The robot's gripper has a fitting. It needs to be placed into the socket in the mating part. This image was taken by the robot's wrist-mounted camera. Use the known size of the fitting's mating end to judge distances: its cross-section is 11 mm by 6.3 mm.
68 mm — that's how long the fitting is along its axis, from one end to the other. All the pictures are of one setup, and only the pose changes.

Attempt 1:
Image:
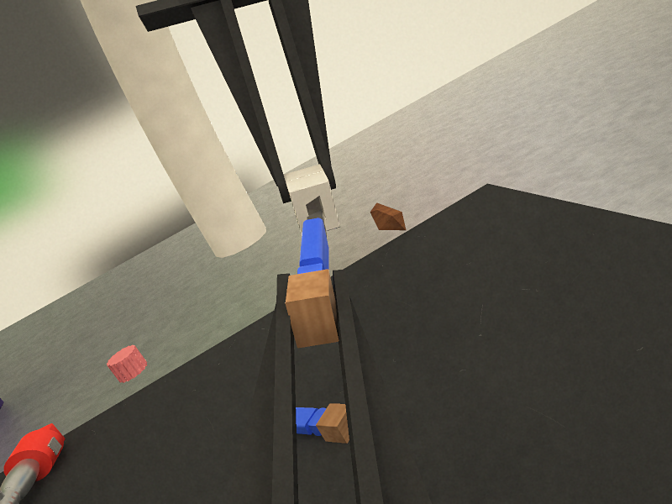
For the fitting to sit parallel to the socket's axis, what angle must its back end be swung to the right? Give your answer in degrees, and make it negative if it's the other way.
10
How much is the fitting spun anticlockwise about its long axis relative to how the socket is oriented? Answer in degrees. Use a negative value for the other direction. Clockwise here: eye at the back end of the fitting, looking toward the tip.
-3

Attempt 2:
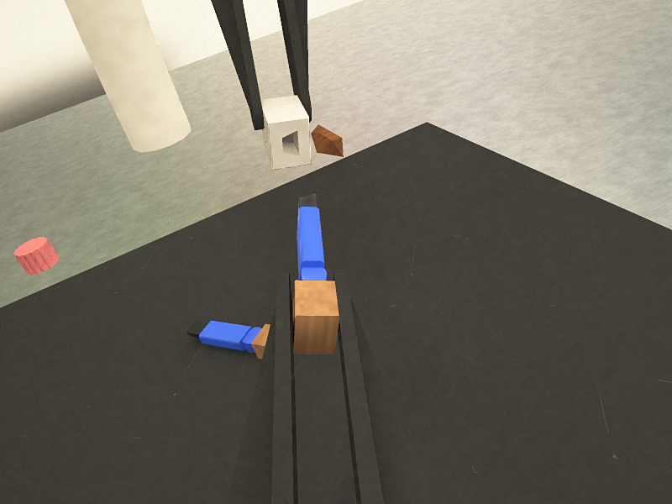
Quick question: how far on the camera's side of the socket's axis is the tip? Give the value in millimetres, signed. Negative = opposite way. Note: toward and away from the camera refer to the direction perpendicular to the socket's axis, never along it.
-11
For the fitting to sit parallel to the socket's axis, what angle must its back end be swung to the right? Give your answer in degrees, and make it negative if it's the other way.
10
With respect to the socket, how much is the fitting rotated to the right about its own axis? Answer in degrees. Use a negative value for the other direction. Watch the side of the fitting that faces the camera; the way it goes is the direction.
7

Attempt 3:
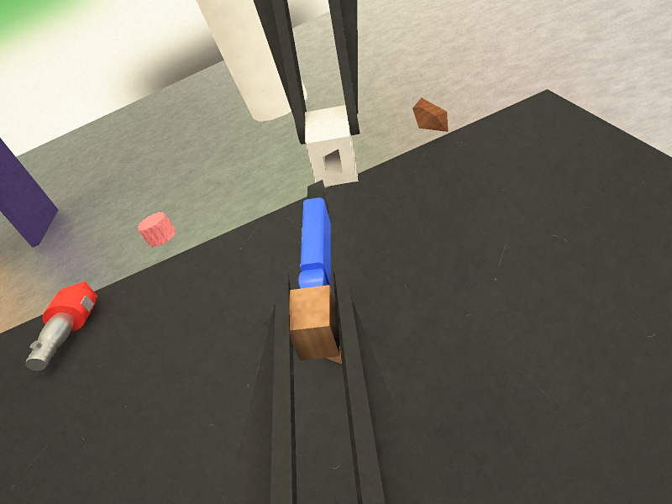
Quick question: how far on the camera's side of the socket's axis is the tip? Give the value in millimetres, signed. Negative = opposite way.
-5
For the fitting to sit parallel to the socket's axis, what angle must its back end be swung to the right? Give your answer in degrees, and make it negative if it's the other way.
2
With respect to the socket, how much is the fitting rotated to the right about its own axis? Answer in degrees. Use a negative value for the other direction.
-1

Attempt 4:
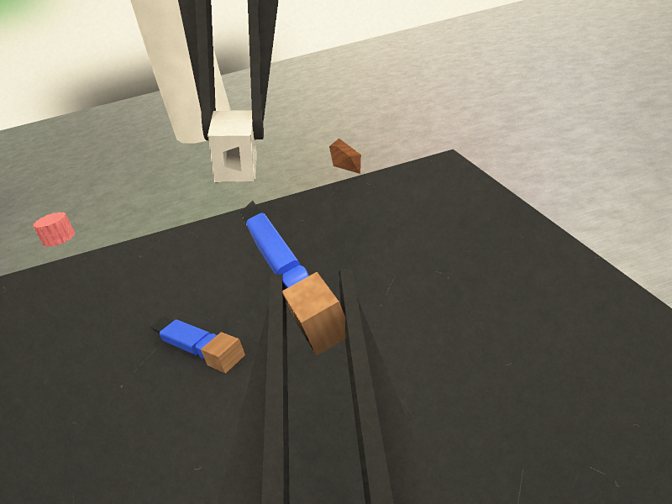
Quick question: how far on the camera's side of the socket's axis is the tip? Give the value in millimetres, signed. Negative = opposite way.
-8
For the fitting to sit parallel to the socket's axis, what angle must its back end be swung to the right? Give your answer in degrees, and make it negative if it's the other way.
-21
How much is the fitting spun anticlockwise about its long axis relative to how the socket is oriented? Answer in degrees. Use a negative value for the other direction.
17

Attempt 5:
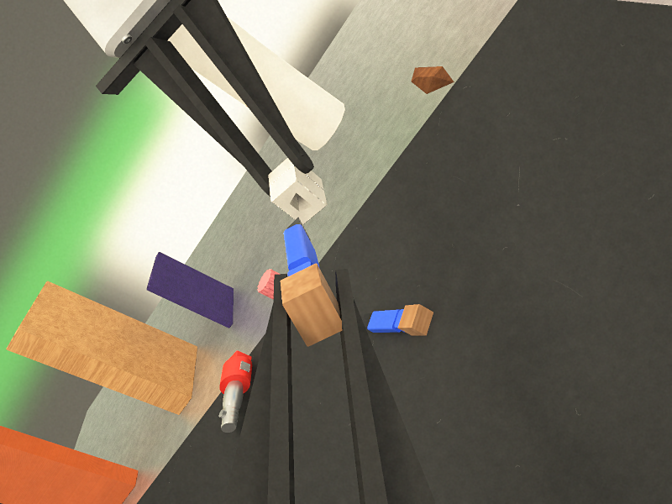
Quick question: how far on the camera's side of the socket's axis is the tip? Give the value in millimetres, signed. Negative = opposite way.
19
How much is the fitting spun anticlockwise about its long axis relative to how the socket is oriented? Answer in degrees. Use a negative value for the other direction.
-19

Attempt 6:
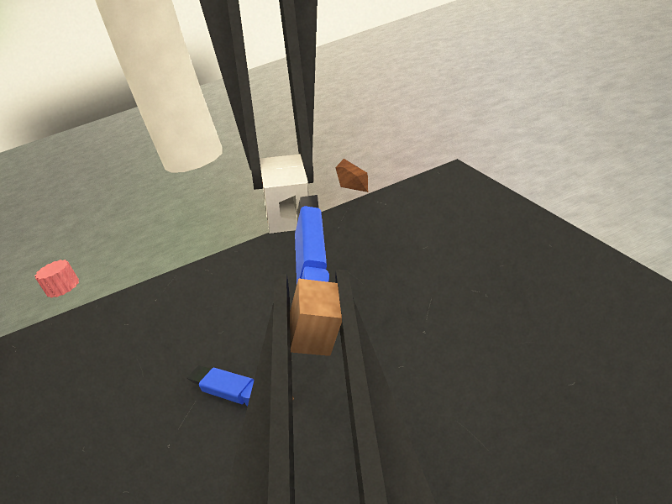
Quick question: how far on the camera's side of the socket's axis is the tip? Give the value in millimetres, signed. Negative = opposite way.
1
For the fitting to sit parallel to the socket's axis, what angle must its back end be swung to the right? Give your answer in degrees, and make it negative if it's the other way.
6
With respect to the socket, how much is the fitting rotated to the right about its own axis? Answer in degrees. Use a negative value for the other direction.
15

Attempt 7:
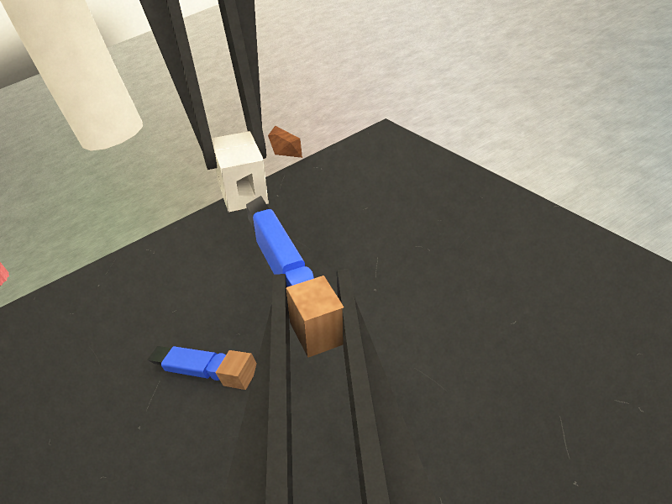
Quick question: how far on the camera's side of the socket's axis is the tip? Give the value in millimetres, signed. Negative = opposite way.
0
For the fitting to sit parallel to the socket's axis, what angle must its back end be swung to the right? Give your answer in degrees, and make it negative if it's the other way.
-5
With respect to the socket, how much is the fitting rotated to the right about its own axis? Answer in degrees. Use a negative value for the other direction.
0

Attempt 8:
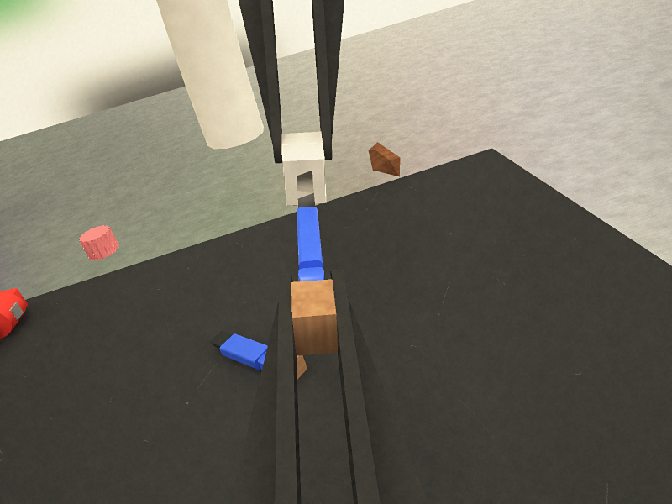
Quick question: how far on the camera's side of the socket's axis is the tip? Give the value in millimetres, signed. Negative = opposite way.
0
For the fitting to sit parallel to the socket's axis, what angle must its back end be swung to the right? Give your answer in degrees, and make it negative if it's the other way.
0
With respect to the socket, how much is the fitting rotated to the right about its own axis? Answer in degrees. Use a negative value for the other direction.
0
